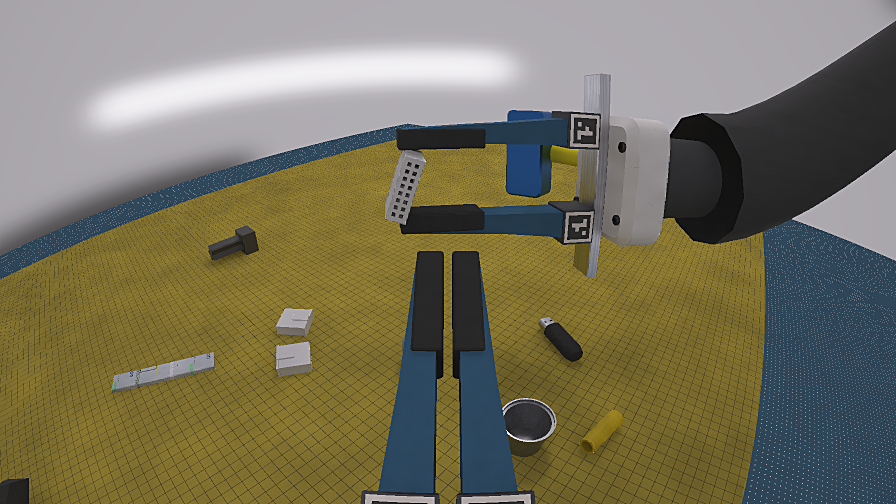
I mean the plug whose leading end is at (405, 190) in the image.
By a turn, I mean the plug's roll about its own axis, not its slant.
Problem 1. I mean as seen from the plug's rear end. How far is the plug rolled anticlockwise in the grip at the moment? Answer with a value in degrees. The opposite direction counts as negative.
19
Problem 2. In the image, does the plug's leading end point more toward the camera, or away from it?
toward
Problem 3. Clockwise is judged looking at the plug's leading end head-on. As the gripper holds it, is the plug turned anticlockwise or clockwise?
clockwise
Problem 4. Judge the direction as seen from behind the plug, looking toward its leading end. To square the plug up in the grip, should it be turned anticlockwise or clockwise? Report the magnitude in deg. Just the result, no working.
19 deg clockwise
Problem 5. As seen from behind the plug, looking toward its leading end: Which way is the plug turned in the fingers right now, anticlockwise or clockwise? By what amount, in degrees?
19 deg anticlockwise
